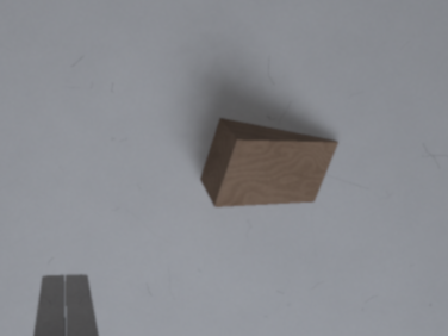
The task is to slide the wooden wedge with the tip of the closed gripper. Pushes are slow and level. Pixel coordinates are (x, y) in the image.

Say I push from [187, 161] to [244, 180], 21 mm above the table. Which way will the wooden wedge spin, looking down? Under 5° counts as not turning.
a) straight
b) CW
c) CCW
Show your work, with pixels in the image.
In the image, it goes mostly right.
The center of mass is at [257, 165]. Projected to the push's height, it's at [262, 170].
The push's line passes below the center of mass.
Pushing right, below the center of mass, turns it counterclockwise.
Answer: c
